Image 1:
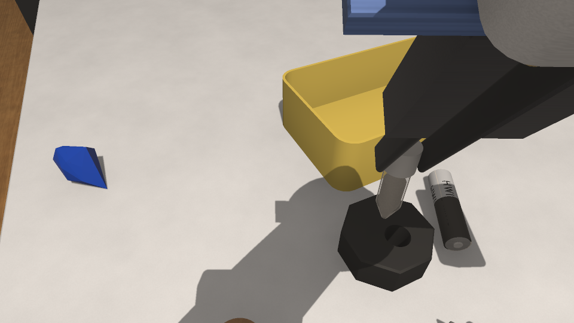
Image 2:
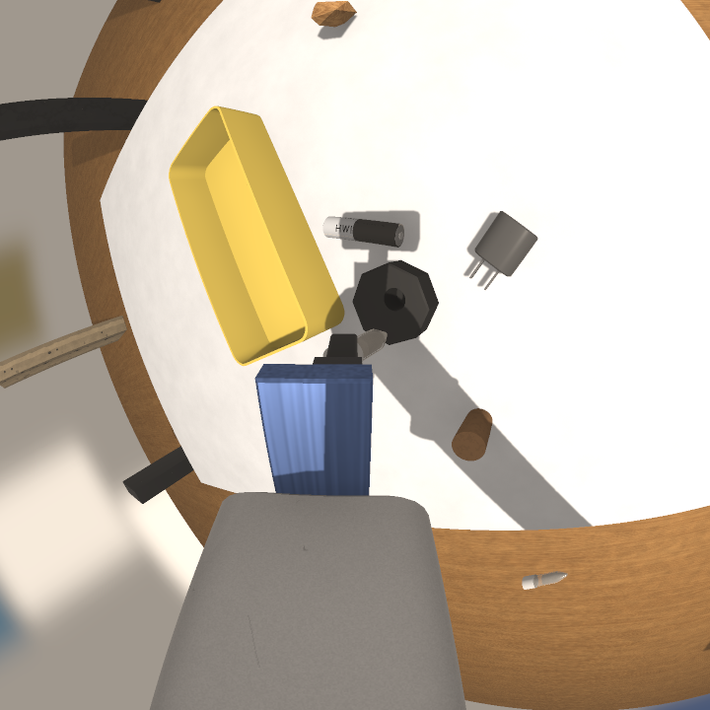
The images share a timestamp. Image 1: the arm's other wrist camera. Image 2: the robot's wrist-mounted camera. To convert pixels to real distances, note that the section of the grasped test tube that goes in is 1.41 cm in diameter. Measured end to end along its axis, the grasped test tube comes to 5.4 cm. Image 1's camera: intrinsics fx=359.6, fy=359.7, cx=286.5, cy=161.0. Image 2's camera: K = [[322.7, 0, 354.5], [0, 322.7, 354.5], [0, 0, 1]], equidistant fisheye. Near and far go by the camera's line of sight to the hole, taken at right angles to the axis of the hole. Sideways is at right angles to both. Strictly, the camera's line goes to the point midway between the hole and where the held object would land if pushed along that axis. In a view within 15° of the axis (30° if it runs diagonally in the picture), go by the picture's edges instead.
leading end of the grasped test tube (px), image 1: (384,216)
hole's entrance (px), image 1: (397,235)
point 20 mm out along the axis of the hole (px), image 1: (404,217)
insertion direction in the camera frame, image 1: [0.00, 0.71, 0.70]
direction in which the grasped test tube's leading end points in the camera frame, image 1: [-0.01, 0.74, 0.67]
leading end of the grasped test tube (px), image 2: (384,334)
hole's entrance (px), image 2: (394,299)
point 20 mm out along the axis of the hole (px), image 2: (382,305)
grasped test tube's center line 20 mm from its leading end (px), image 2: (368,343)
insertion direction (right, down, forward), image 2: [0.52, -0.33, 0.79]
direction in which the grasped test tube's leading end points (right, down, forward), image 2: [0.55, -0.32, 0.77]
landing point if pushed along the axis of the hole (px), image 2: (403,322)
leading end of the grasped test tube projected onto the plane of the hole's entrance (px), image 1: (374,246)
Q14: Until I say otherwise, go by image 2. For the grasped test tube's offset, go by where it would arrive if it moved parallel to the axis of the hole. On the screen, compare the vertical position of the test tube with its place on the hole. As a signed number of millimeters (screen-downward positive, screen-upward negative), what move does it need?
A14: -18.0 mm
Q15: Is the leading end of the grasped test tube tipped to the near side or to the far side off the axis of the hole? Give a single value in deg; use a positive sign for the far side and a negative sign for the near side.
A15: -2
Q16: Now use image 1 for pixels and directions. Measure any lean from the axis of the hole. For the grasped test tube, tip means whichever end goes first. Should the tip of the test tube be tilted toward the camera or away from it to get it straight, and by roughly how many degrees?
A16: Away from the camera, 2°
